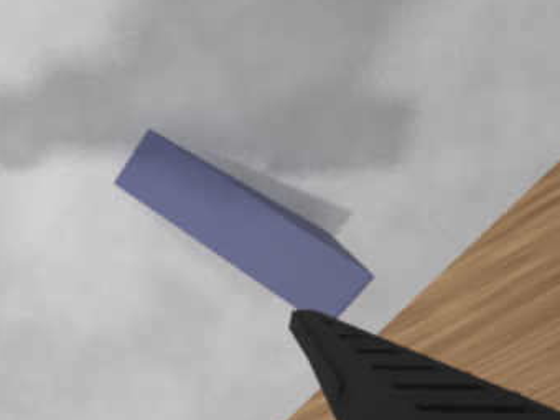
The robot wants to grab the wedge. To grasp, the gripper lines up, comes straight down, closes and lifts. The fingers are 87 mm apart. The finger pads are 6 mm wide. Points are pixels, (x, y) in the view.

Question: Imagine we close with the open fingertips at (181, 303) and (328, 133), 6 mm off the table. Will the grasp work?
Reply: Yes.
